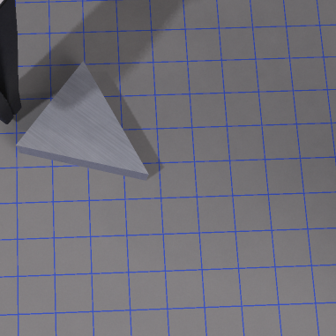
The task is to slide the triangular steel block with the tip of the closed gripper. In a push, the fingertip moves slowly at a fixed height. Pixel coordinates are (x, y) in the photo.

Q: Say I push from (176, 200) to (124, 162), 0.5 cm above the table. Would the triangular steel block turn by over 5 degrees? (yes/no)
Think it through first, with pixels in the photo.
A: In the photo, it goes mostly left.
The center of mass is at (82, 130).
The push's line passes through the center of mass.
Pushing left, through the center of mass, slides it with almost no turn.
Answer: no
